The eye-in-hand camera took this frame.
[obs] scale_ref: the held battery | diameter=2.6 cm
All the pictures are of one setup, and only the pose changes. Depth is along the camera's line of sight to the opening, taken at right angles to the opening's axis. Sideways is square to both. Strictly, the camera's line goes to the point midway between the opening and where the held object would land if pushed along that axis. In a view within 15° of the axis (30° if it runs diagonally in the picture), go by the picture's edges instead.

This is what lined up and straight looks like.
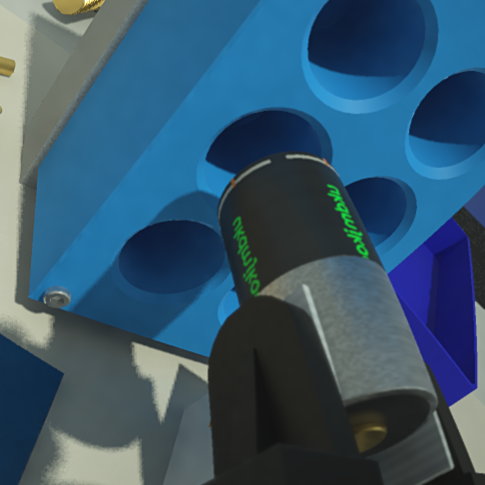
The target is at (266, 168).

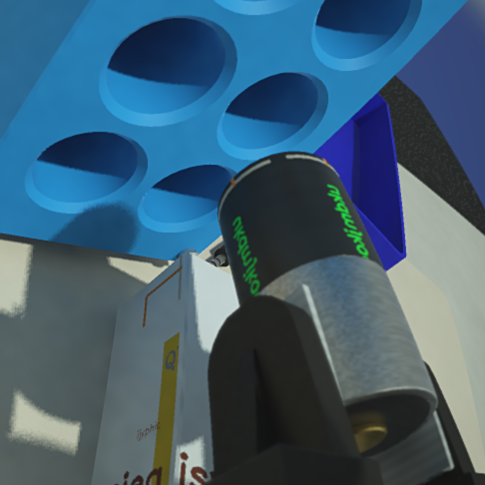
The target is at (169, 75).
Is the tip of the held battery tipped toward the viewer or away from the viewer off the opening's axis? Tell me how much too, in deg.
Away, 15.4 deg
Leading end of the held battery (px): (280, 202)
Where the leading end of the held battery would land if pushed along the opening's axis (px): (229, 99)
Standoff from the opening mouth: 30 mm

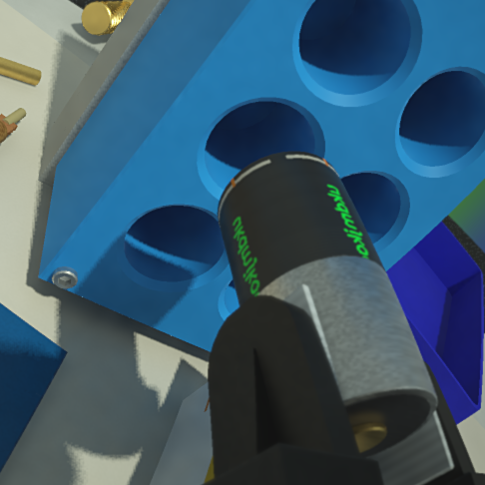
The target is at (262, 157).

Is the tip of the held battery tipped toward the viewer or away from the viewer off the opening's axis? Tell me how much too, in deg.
Toward, 5.1 deg
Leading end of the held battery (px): (280, 202)
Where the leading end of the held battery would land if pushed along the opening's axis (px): (260, 148)
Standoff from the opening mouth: 20 mm

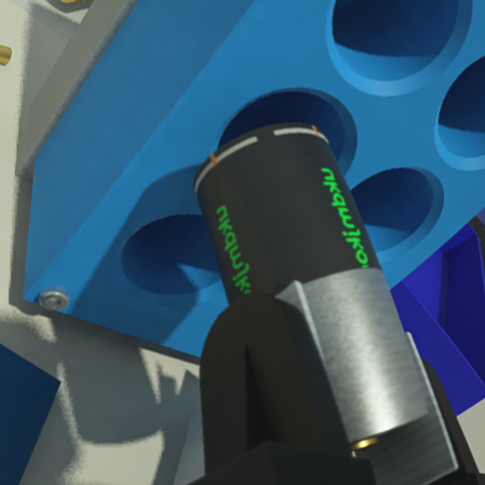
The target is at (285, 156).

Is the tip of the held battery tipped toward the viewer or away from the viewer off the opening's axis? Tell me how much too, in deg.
Toward, 21.0 deg
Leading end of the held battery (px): (260, 165)
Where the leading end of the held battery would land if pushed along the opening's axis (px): (253, 148)
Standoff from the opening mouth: 5 mm

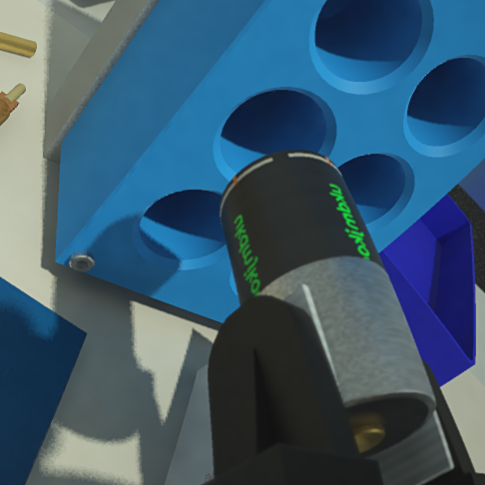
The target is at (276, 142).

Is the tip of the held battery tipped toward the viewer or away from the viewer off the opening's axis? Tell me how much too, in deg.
Away, 0.3 deg
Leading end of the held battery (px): (281, 200)
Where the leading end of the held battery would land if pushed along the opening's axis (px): (256, 130)
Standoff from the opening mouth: 23 mm

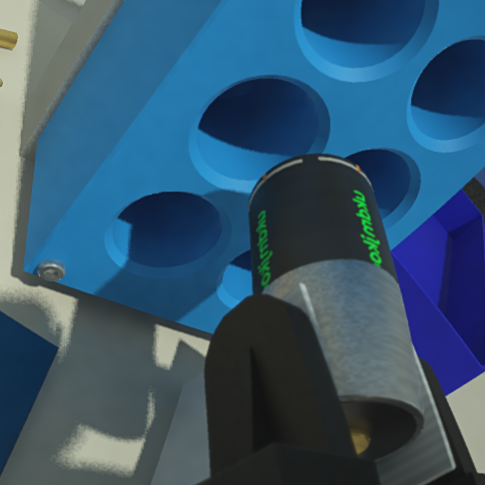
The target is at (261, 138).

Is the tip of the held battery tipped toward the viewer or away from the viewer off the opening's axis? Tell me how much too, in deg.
Away, 5.4 deg
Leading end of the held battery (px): (311, 204)
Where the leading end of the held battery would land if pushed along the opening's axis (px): (295, 162)
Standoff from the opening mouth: 13 mm

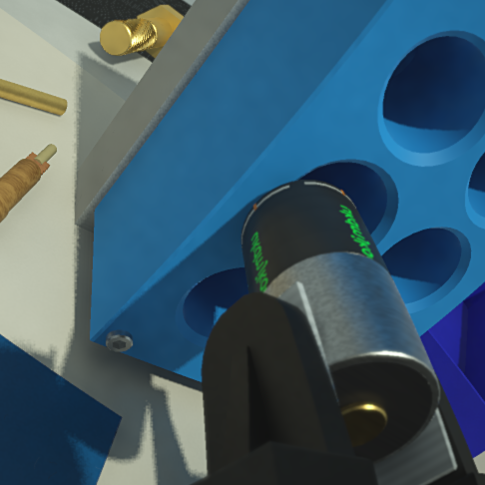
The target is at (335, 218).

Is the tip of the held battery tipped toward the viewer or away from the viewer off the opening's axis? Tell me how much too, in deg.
Away, 11.2 deg
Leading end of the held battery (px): (301, 235)
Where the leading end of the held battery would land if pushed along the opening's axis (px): (296, 222)
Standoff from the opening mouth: 4 mm

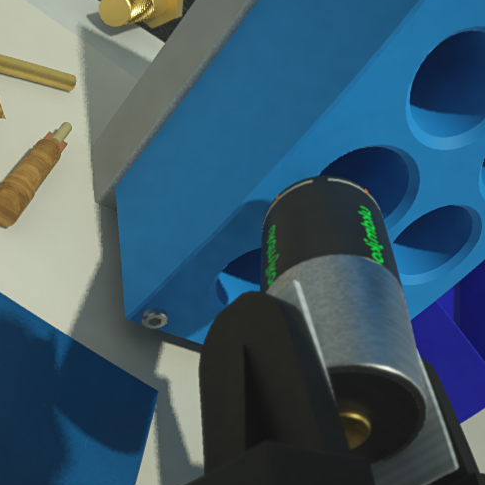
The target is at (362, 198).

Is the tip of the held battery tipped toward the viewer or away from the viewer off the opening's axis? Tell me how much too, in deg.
Away, 17.1 deg
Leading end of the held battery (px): (323, 229)
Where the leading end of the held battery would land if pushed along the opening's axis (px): (308, 195)
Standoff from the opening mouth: 11 mm
